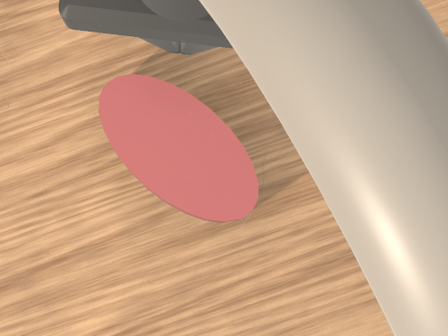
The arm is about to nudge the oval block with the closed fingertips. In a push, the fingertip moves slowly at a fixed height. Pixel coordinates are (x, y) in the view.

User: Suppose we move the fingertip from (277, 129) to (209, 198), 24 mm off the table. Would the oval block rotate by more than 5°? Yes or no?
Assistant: Yes
